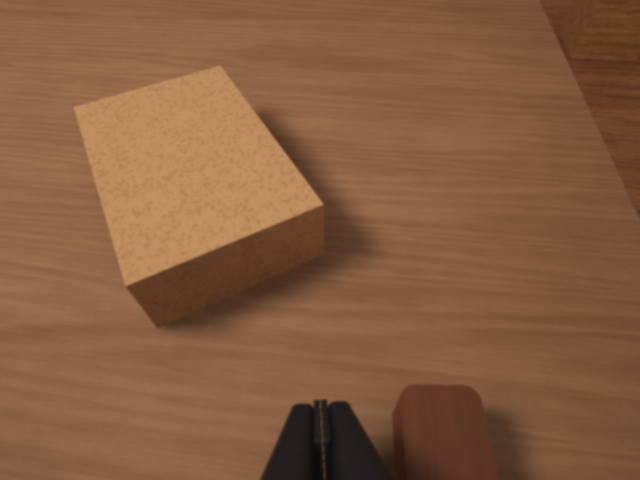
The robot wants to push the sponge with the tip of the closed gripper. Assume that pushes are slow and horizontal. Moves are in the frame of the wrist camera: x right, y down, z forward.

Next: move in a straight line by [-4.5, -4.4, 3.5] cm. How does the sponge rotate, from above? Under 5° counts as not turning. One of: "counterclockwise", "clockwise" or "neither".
clockwise

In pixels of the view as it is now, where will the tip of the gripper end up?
[180, 244]

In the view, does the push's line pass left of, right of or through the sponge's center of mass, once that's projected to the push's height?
Left of it
